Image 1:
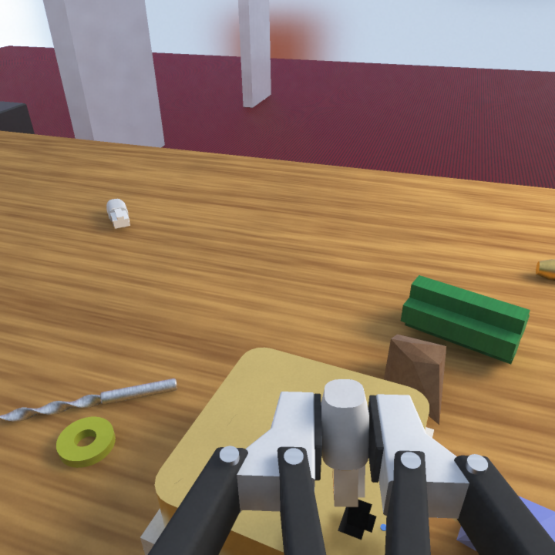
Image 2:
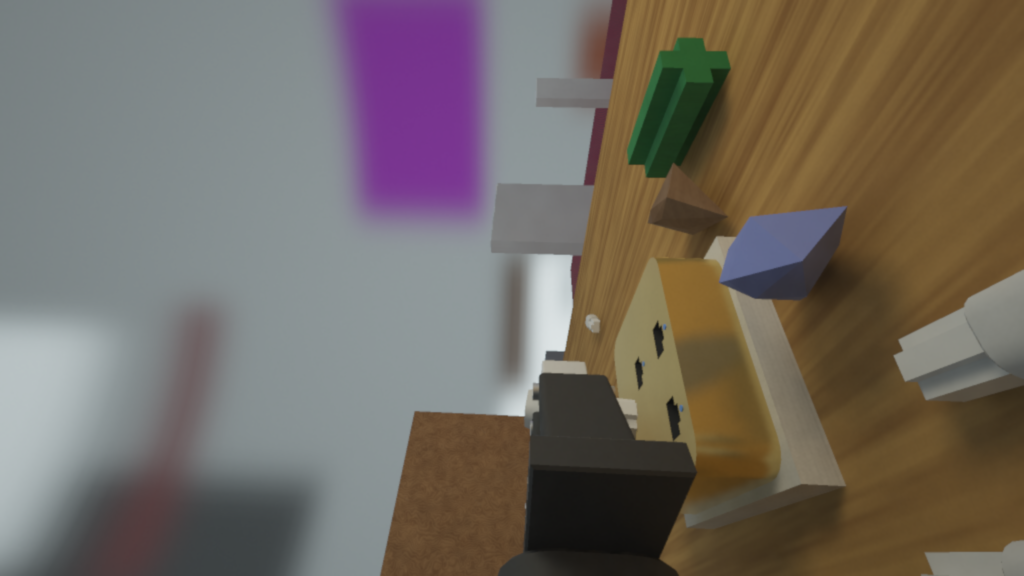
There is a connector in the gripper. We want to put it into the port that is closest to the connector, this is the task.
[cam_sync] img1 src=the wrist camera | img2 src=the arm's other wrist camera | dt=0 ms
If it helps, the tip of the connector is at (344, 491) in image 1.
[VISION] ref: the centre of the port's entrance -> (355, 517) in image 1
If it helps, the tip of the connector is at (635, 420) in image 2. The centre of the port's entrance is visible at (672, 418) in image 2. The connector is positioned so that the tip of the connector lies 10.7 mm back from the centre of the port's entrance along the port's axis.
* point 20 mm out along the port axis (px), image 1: (360, 475)
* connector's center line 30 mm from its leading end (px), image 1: (344, 408)
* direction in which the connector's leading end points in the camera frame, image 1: [0.06, 0.90, 0.42]
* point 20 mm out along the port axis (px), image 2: (608, 415)
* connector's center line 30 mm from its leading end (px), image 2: (542, 409)
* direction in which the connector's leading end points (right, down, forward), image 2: [0.98, 0.07, -0.19]
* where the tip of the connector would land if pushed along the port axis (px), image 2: (669, 422)
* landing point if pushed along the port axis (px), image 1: (342, 512)
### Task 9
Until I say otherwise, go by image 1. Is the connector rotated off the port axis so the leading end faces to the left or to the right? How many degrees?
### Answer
right, 4 degrees
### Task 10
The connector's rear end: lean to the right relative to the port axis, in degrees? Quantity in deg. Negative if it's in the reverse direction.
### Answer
-4
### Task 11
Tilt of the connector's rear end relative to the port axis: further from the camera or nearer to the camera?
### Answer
further
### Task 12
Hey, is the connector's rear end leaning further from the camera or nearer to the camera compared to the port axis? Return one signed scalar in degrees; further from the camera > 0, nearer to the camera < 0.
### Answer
+8
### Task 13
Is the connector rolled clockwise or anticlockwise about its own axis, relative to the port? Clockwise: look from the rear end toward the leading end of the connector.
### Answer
anticlockwise
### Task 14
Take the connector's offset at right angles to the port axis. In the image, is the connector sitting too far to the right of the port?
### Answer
No
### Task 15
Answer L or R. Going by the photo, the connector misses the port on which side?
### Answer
L
